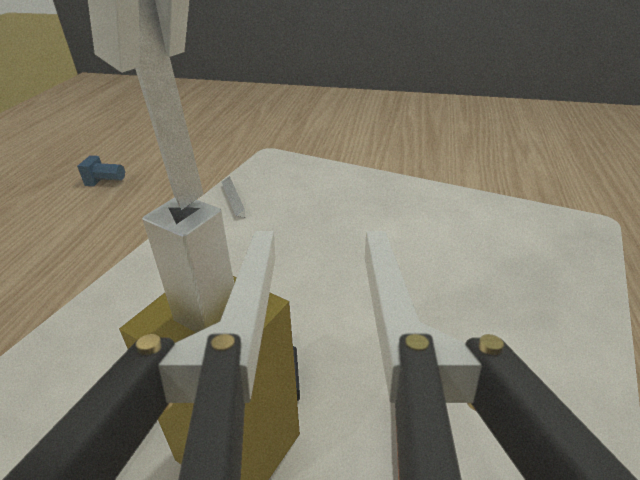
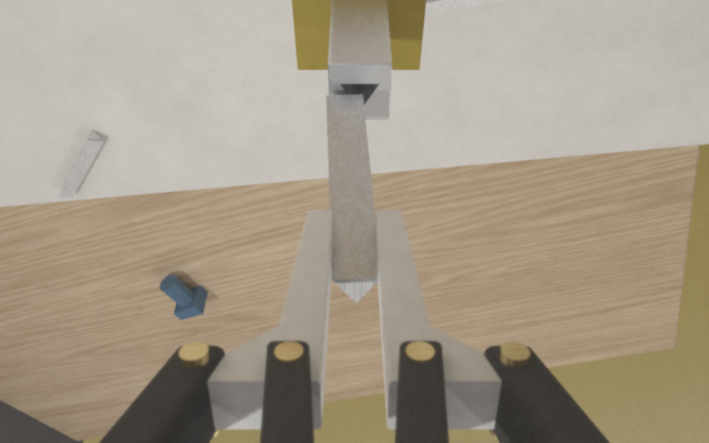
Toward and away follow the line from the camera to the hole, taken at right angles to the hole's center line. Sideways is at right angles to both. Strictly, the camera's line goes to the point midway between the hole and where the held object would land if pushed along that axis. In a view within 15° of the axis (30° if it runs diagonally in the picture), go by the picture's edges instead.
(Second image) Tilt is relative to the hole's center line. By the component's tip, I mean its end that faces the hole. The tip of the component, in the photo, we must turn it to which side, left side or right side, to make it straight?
right
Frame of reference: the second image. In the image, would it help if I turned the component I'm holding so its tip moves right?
Yes
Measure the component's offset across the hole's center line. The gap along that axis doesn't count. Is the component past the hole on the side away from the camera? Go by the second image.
Yes
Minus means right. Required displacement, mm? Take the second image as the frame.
-4.7 mm
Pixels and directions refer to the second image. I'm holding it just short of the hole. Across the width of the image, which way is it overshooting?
To the left.
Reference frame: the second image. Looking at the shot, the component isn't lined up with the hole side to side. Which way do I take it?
Right
